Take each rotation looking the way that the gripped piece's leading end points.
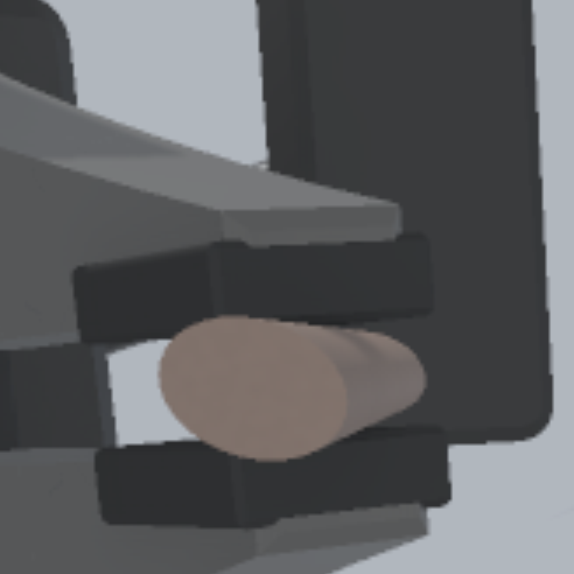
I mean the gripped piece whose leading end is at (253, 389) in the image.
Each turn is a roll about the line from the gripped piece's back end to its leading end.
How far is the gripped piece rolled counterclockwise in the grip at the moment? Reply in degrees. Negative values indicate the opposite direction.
20

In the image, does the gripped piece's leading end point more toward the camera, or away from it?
Toward
